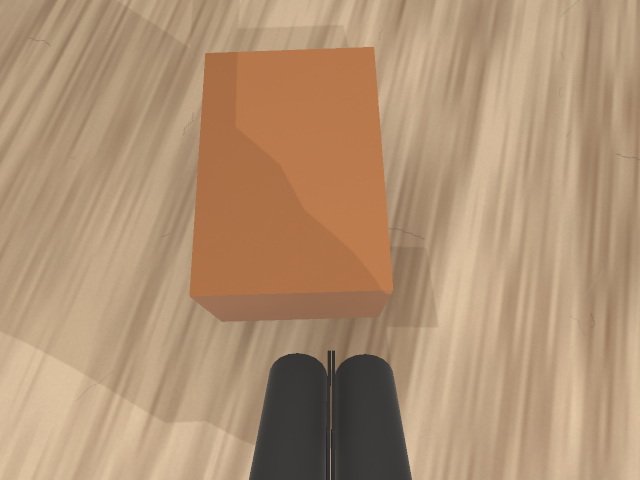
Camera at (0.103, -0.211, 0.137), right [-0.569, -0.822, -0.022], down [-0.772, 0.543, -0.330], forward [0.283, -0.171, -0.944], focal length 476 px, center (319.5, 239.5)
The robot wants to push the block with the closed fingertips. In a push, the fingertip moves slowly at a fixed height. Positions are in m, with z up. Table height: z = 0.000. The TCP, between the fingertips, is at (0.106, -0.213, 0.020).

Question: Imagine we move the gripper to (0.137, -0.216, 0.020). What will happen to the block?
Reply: It slides, and turns clockwise by about 10° (seen from above).
